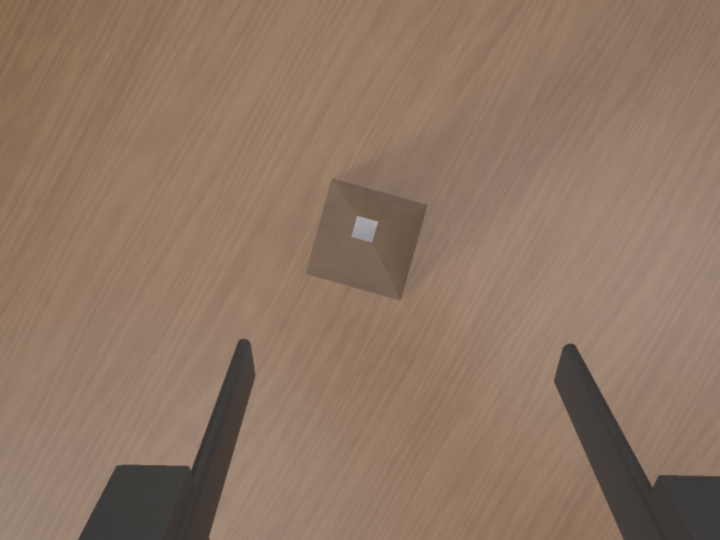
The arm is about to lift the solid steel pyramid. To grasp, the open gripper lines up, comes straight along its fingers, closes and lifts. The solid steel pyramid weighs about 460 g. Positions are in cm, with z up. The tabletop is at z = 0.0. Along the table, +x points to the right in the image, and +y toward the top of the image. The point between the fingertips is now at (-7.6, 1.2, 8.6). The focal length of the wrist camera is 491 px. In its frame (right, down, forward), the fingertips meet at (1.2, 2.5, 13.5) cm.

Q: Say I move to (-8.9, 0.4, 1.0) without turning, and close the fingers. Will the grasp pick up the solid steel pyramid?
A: No.

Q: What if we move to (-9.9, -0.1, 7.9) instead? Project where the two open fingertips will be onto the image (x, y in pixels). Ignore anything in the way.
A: (183, 396) and (467, 401)

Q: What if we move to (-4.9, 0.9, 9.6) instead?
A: (349, 377) and (680, 383)

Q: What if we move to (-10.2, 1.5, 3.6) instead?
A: (216, 322) and (436, 325)
